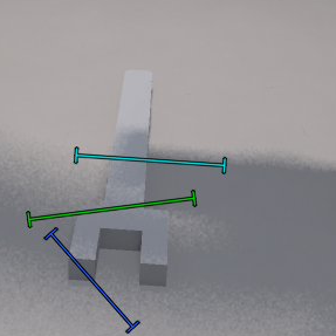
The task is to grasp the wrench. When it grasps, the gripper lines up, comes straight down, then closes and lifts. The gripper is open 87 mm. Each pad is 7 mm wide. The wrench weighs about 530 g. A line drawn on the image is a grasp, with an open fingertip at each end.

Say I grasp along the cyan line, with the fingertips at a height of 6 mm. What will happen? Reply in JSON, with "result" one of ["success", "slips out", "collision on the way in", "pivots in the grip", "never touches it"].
{"result": "success"}
